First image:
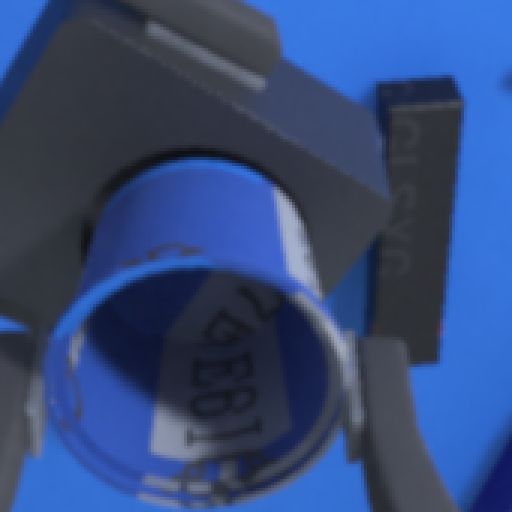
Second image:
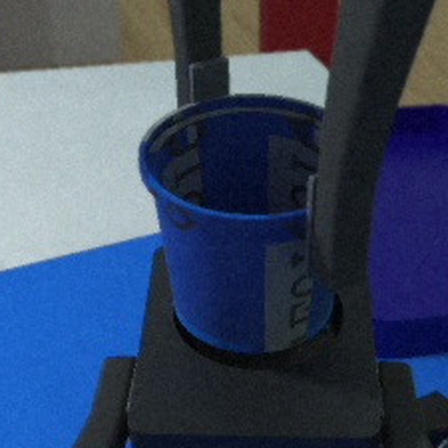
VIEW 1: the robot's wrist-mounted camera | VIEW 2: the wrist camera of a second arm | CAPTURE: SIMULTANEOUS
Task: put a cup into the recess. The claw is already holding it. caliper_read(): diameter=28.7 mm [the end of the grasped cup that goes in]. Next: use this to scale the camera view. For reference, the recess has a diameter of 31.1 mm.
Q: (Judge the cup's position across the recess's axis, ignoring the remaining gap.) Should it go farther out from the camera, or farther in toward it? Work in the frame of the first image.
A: Farther out from the camera, 0.6 mm.
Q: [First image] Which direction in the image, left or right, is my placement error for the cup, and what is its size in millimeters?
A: Right, 0.7 mm
